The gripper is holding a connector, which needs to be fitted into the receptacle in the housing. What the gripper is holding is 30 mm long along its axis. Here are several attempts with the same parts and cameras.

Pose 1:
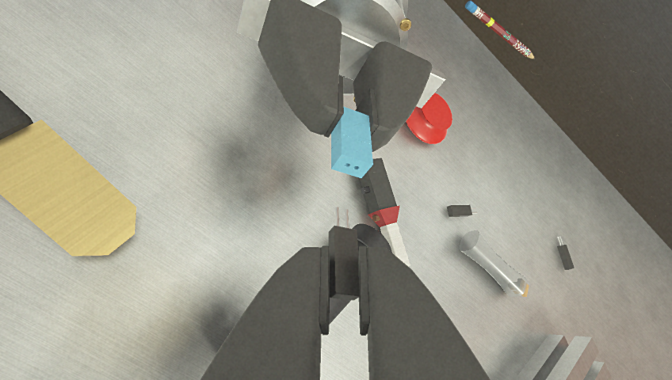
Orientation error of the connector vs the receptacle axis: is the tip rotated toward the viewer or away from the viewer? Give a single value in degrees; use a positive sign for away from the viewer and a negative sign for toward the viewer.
-1
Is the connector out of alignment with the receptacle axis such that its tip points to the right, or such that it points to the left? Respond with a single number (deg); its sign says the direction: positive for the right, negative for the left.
-1
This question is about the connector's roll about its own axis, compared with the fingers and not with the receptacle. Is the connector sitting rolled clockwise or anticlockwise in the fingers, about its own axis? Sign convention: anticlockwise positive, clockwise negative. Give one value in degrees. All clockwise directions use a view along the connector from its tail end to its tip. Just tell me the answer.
-25
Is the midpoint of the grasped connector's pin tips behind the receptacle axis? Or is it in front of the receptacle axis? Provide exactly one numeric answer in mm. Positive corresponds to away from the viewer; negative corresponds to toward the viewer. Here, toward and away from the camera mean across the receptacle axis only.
+9
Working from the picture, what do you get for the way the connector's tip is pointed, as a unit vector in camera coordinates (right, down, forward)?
[-0.03, -0.82, 0.58]
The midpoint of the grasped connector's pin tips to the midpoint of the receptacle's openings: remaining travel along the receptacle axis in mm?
11 mm

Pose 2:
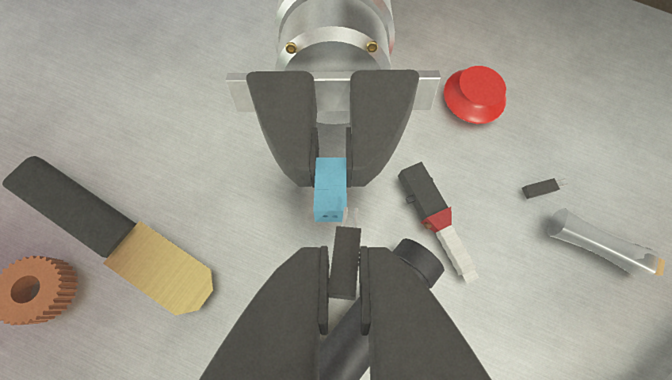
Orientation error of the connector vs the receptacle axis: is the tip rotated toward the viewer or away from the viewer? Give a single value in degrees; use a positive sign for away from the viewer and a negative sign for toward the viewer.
0
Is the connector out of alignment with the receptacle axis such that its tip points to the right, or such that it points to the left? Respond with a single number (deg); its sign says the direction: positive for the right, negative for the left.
+6
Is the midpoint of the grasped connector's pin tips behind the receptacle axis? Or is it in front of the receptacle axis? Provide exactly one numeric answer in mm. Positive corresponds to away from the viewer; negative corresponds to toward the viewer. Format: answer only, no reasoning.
-9
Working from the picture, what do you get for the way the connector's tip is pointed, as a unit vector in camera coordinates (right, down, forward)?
[0.12, -0.83, 0.55]
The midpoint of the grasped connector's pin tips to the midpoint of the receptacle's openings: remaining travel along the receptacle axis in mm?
2 mm
